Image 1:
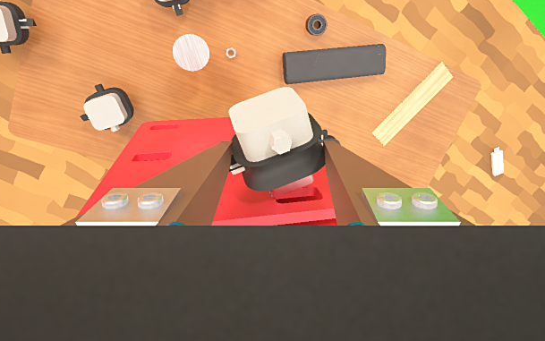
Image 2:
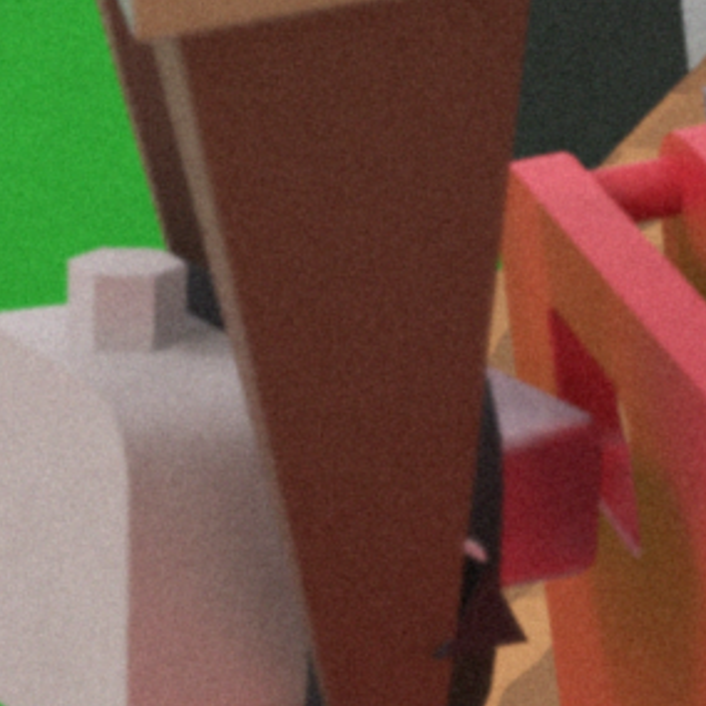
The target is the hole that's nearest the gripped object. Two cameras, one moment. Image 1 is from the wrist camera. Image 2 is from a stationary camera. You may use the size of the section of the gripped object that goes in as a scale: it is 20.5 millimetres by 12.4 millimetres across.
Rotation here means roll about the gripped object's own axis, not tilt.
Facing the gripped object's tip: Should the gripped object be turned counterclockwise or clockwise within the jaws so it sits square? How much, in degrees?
Counterclockwise, 16 degrees
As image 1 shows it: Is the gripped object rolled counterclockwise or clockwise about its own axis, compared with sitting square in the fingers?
Counterclockwise
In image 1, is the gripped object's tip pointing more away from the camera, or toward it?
Away
